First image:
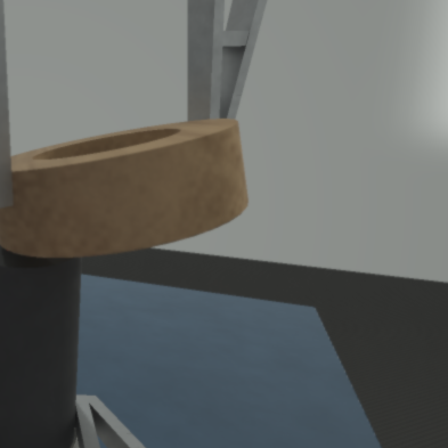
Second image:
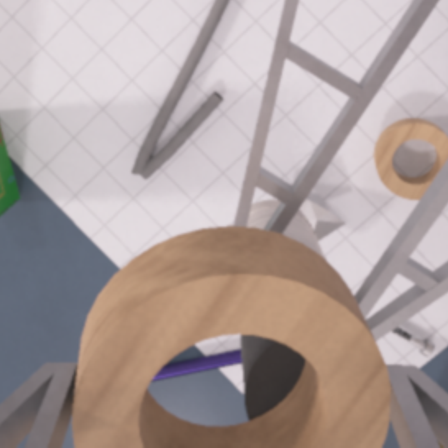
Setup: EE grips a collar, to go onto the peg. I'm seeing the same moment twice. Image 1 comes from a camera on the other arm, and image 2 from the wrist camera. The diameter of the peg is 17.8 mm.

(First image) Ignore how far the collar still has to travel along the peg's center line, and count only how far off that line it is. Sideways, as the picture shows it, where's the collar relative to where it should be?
Too far right
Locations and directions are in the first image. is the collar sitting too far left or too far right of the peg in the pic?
too far right
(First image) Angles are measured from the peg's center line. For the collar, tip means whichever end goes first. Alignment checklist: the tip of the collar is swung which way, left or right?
right
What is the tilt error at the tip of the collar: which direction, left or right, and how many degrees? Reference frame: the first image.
Right, 12°
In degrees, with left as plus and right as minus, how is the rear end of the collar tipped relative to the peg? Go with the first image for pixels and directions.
+12°
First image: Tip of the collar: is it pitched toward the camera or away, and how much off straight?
Toward, 7°
